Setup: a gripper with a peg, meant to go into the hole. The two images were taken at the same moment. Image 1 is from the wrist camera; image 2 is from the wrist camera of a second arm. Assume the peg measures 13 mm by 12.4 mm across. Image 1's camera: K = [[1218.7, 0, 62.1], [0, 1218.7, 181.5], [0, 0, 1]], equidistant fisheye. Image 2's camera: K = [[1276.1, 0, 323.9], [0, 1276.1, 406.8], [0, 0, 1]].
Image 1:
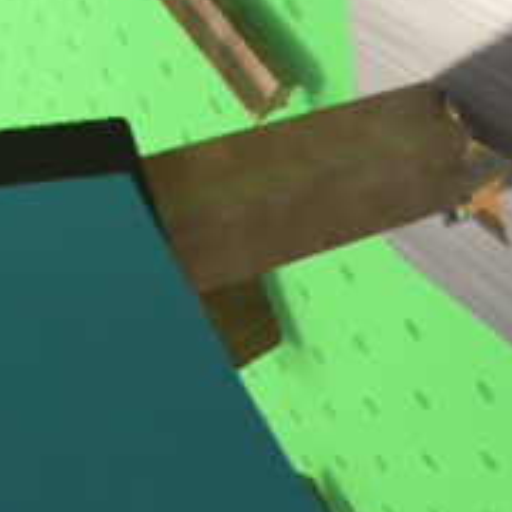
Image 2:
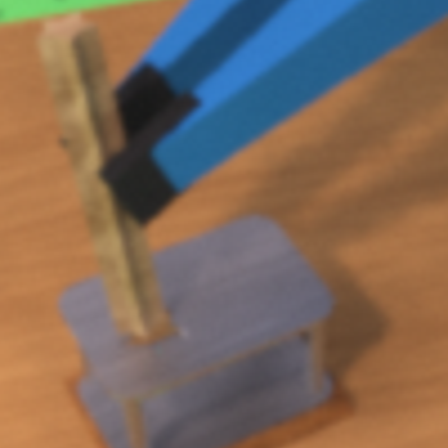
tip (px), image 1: (438,146)
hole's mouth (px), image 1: (461,173)
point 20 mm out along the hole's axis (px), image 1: (303,256)
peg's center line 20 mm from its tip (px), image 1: (274,196)
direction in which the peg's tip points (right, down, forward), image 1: [0.91, -0.24, 0.34]
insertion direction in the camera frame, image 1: [0.88, -0.40, 0.26]
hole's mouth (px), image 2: (153,330)
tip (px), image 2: (140,322)
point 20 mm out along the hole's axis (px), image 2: (145,276)
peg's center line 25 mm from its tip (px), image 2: (120,245)
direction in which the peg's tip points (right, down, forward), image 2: [0.09, 0.71, 0.70]
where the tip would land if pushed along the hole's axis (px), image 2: (141,326)
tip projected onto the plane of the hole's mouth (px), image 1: (448,141)
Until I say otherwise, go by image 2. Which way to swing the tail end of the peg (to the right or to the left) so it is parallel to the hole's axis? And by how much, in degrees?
4° right
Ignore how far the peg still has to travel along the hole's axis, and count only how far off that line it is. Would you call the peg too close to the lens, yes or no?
No
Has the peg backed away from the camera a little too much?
Yes
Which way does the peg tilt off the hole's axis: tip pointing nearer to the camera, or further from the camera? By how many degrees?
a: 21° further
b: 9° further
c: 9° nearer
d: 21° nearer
c
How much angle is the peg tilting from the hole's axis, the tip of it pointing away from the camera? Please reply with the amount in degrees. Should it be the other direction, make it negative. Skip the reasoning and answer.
-9
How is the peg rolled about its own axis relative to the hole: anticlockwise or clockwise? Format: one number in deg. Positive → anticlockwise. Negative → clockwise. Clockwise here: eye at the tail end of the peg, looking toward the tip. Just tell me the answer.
6
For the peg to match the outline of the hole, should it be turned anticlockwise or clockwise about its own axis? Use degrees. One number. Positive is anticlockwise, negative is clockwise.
-6
